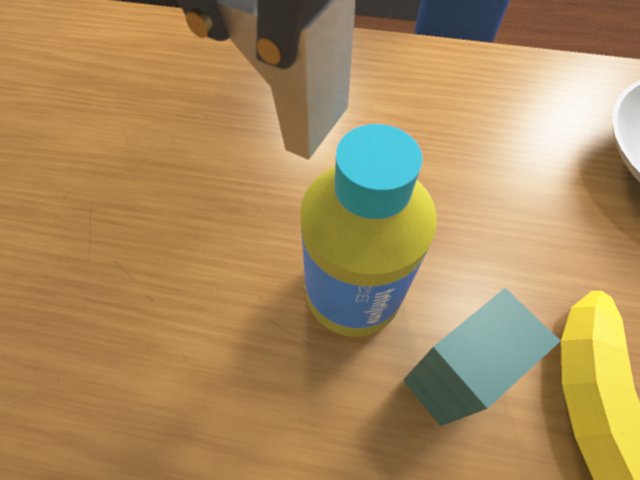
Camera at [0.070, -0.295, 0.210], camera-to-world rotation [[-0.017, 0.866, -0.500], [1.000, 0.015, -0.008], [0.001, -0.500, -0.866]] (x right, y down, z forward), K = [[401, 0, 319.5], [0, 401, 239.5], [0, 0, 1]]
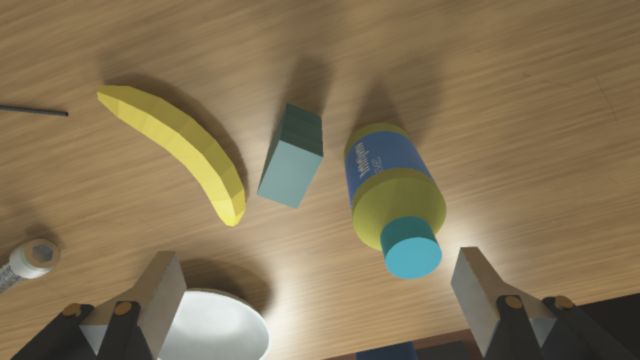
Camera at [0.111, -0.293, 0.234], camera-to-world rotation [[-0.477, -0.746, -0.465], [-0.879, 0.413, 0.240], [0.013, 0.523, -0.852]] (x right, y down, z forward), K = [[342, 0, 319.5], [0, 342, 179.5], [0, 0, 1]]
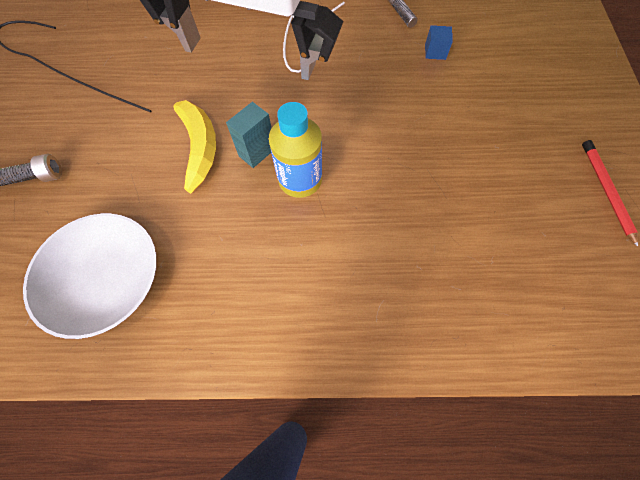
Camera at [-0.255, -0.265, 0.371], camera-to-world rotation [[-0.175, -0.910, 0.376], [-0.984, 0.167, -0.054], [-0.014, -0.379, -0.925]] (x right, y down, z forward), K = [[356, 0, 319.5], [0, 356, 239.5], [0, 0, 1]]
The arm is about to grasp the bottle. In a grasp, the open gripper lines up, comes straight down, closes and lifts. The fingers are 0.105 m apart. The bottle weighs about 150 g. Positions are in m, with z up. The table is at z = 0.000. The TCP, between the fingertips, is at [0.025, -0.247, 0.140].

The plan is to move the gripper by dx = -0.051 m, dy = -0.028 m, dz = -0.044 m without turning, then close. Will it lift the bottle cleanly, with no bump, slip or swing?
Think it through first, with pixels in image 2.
Open fingertips: [310, 249] and [503, 247]
Their height above the table: 0.095 m
Way in: clear.
The fingers overlap it by 0.016 m from their tips.
Width at the pads: 0.027 m
Once gripped, the pads press on it head-on.
Weight: about 150 g
Center of mass: [389, 188], 0.007 m horizontally from the middle of where it's gripped
The pads can hold that.
Answer: Yes.

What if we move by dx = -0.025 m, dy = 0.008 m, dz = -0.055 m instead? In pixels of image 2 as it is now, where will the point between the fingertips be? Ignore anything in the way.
[327, 228]

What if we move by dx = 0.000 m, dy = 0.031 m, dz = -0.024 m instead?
[258, 254]

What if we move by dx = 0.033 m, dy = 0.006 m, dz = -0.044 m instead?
[270, 155]

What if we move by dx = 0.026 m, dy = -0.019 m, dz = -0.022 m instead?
[328, 167]
